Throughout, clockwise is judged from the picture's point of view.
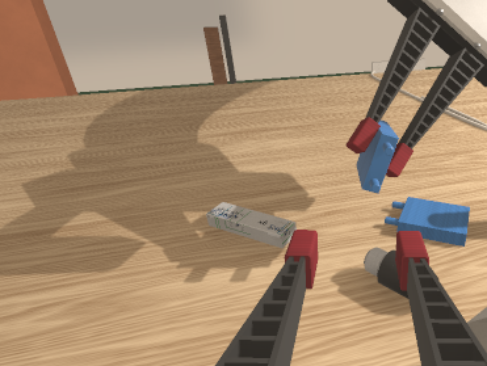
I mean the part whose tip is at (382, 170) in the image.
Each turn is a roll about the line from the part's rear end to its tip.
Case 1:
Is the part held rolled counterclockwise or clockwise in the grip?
Counterclockwise
